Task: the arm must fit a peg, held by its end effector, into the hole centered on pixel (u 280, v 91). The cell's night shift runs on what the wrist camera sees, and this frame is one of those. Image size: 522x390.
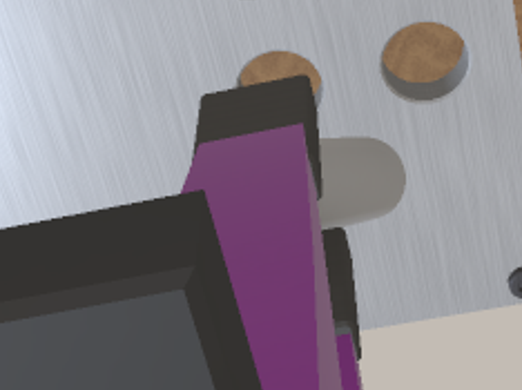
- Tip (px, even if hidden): [367, 178]
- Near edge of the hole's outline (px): [278, 52]
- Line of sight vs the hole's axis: 26°
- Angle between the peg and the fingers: 34°
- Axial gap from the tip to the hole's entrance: 17.8 mm
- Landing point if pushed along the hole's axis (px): [363, 130]
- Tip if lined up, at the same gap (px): [278, 137]

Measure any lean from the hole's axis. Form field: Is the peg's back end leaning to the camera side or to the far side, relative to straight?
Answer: The back end leans 28° to the camera side.

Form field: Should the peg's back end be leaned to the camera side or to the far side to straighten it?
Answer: The back end should be leaned 28° to the far side.

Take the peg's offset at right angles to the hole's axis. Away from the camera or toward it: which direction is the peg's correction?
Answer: Toward the camera.

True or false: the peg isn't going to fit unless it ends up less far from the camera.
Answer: True

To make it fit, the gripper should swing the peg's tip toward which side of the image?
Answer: Left

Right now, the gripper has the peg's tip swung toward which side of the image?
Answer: Right
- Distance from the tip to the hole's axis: 17.1 mm
